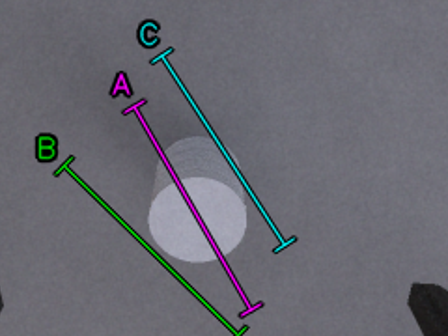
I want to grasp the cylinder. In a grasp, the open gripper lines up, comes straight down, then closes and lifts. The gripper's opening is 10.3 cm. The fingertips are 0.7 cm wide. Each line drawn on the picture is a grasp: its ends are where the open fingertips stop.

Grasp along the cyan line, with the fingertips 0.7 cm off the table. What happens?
It slips out as the fingers close.
